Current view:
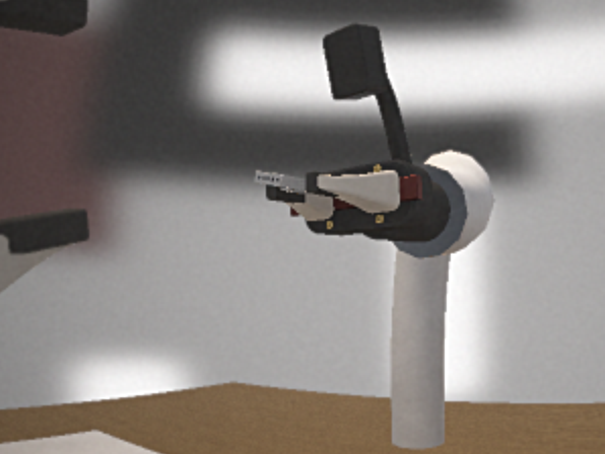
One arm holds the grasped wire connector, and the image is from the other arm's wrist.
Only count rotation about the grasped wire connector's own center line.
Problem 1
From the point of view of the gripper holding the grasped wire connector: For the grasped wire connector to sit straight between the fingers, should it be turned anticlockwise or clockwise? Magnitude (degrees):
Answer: 14° clockwise
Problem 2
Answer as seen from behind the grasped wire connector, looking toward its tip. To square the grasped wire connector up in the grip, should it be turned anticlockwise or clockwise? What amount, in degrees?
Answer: 14° clockwise
